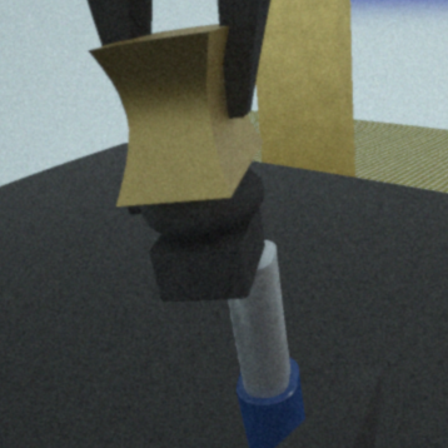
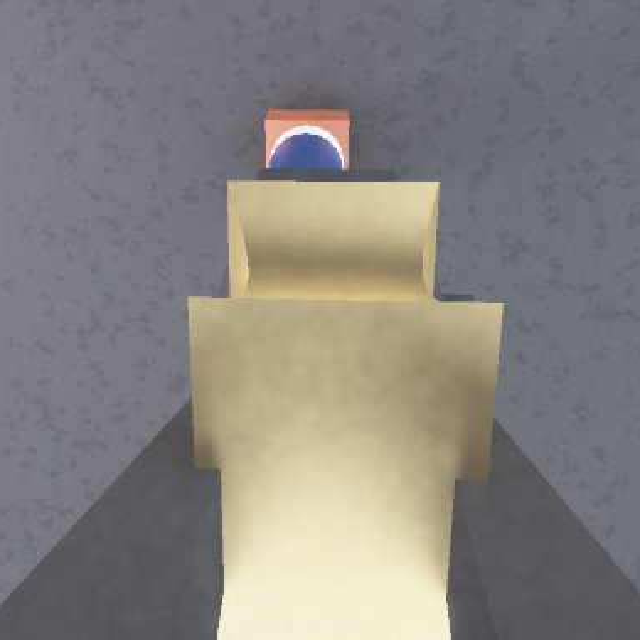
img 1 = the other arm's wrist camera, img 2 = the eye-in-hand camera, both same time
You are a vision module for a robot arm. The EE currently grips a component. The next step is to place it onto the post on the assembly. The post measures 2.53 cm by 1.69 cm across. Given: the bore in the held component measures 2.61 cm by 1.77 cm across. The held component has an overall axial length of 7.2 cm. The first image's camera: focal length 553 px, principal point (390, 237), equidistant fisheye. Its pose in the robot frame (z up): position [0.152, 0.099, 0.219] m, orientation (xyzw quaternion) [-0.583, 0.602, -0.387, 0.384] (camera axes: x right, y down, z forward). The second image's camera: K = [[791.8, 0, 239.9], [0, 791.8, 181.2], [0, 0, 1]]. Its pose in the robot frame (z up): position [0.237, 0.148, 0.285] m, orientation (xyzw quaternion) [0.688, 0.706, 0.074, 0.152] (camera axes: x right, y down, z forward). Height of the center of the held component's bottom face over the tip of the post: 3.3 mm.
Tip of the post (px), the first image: (249, 254)
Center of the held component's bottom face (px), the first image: (216, 271)
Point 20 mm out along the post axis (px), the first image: (242, 198)
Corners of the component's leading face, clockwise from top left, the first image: (190, 248), (266, 243), (248, 299), (159, 302)
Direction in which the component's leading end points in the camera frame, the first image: [0.04, 0.90, 0.43]
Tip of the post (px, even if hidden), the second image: (289, 328)
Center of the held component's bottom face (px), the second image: (325, 255)
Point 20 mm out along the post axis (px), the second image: (284, 382)
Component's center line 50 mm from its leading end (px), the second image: (332, 399)
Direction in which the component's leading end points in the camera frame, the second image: [0.08, -0.29, 0.95]
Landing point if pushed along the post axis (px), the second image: (325, 248)
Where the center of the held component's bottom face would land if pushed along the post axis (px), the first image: (217, 280)
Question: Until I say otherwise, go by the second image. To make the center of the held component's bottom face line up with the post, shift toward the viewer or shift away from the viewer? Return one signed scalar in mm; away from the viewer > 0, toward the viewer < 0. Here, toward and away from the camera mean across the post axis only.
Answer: 18.3
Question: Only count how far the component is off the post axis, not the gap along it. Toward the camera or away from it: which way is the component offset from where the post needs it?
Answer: Toward
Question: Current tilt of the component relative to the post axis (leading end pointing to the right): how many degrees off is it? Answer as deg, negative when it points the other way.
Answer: -2
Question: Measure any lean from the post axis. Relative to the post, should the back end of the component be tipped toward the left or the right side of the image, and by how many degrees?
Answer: Toward the left side, 2 degrees
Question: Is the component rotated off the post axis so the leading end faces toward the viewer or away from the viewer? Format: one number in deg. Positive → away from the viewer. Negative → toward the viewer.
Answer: 1
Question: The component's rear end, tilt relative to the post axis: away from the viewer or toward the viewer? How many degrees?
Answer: Toward, 1°
